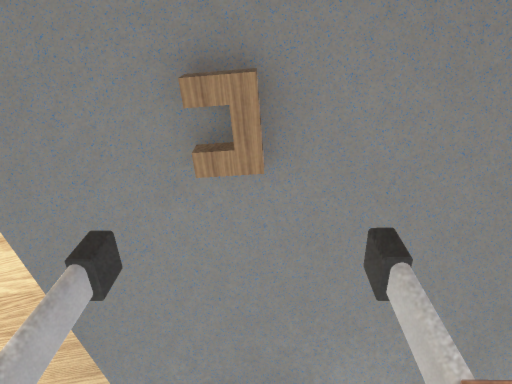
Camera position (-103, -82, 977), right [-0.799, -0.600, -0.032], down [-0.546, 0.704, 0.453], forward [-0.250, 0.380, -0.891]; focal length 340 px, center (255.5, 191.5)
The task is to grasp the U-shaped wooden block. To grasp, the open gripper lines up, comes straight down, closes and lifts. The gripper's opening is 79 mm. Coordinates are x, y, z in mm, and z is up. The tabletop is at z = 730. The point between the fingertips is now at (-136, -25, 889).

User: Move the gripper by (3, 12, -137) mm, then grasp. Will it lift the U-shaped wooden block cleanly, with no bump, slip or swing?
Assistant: No.

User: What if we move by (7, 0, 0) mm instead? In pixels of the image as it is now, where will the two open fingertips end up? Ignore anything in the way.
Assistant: (99, 238) and (349, 236)

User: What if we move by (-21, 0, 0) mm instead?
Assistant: (174, 280) and (410, 279)

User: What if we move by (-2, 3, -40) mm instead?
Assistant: (155, 201) and (339, 198)

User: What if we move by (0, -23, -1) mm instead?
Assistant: (153, 200) and (421, 196)

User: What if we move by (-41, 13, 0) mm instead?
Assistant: (203, 329) and (421, 329)

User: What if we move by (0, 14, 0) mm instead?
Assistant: (100, 276) and (333, 275)

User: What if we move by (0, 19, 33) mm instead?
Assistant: (36, 374) and (343, 376)

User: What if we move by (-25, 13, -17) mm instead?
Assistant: (176, 277) and (376, 276)
